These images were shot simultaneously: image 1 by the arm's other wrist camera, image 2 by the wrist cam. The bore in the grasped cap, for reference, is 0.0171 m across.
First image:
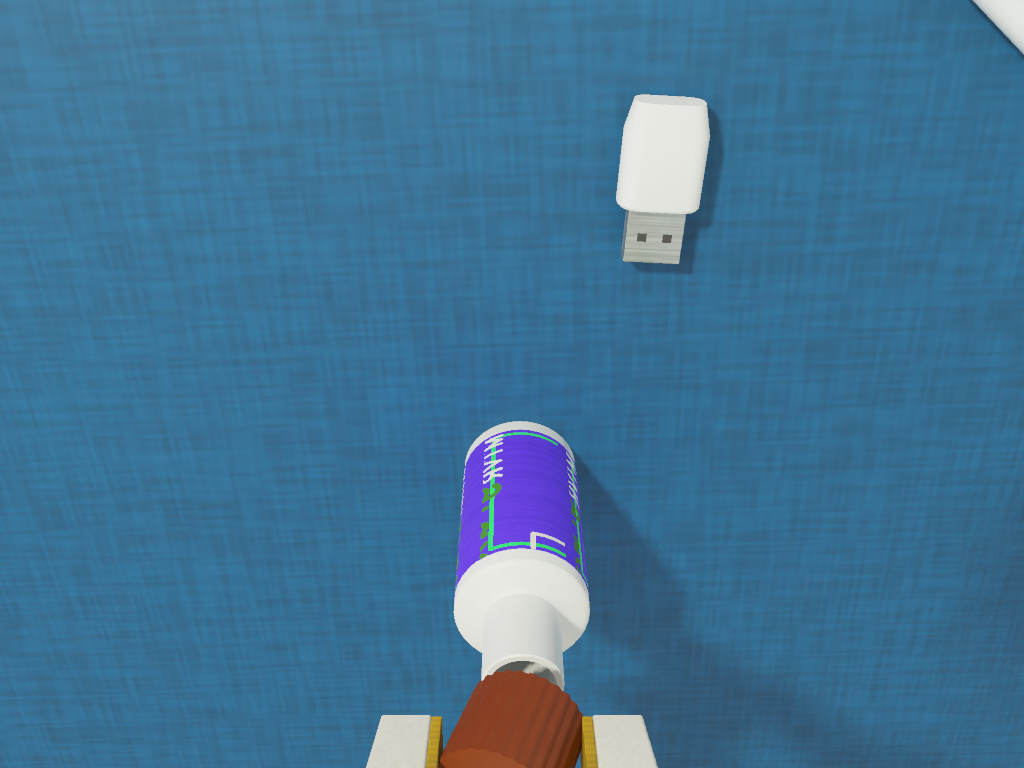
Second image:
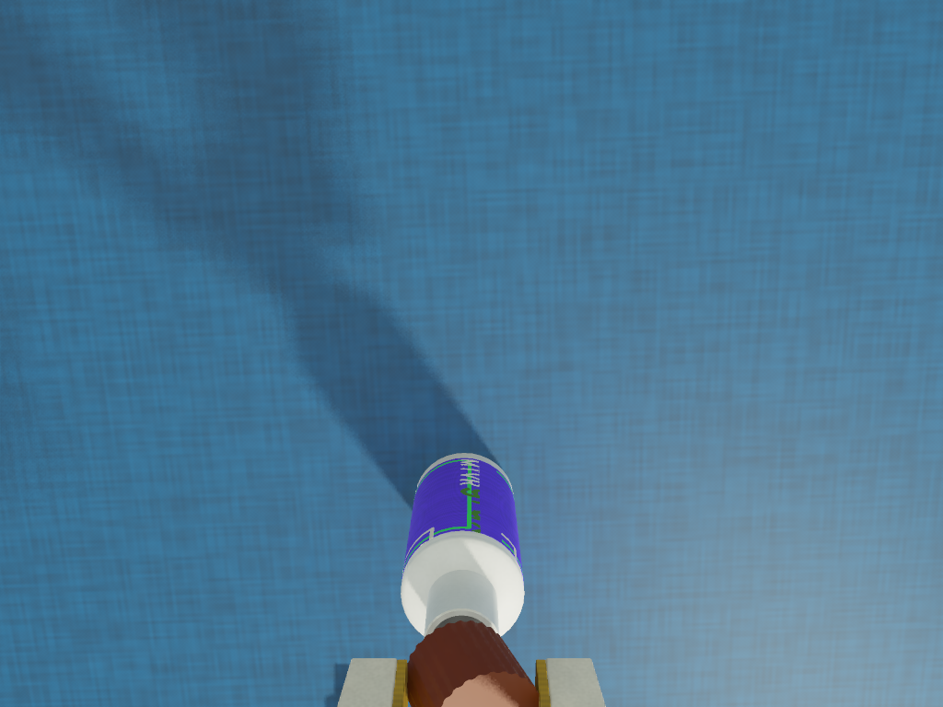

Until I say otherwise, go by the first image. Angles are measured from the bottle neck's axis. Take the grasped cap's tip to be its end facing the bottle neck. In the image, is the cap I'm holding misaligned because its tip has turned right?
Yes
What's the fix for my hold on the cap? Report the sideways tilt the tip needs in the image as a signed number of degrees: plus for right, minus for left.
-19°
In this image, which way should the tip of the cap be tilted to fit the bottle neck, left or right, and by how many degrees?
Left, 19 degrees
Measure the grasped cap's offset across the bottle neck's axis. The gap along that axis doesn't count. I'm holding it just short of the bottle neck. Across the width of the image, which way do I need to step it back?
To the left.
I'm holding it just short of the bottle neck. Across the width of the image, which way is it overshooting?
To the right.
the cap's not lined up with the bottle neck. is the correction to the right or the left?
to the left
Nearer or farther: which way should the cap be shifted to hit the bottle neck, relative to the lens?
Farther
